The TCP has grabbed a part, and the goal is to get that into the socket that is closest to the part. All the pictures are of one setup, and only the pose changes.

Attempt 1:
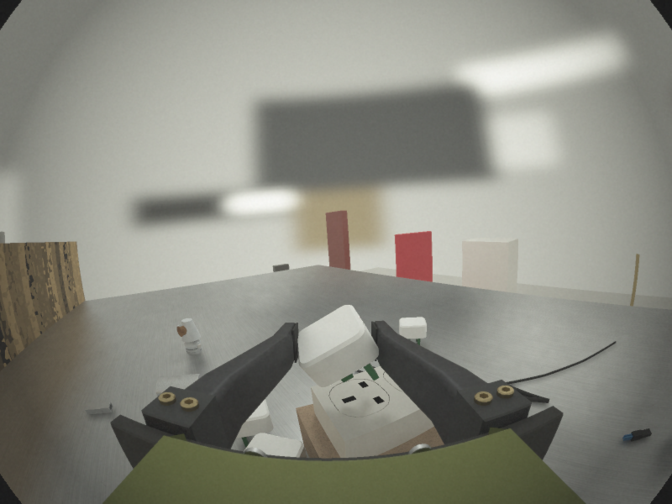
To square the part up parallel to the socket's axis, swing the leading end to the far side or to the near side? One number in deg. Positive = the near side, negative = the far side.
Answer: 15

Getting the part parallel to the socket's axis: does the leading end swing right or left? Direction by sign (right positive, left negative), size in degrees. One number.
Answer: -25

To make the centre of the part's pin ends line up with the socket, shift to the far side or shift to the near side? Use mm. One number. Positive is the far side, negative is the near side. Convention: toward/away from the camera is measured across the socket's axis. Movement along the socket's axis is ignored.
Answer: 0.1

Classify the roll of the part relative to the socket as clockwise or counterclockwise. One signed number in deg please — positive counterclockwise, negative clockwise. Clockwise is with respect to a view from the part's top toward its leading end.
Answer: -15
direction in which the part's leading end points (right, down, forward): [0.49, 0.82, 0.30]

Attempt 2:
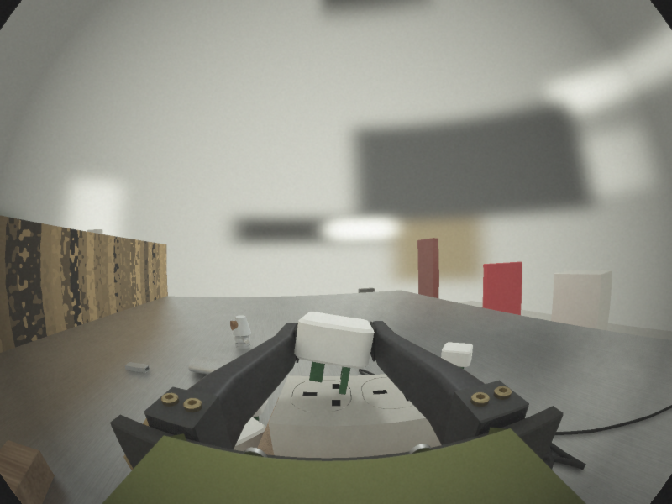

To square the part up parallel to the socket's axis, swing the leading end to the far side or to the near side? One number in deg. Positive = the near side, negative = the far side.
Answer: -4

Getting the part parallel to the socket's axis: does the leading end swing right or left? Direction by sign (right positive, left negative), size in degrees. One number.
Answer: 10

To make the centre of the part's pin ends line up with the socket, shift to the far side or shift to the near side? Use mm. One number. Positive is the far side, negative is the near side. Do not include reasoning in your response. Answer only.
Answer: 3.8

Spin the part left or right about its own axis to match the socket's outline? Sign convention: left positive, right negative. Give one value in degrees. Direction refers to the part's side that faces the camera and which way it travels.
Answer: -3
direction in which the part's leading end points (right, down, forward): [-0.15, 0.98, -0.10]

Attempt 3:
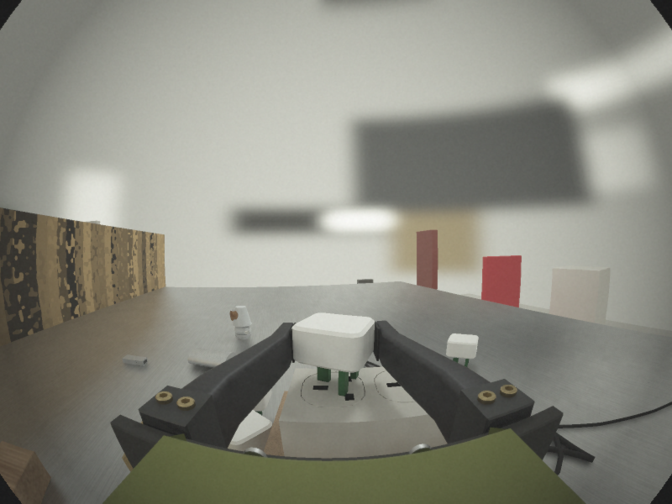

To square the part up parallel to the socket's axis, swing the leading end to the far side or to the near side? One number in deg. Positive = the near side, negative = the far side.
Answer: 0

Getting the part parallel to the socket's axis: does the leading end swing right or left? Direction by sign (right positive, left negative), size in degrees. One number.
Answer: 1

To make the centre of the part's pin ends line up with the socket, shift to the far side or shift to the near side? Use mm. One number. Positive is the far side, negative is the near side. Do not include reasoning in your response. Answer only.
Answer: -6.1

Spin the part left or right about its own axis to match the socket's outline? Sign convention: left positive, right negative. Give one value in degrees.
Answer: -22
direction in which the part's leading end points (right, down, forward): [0.00, 1.00, 0.01]
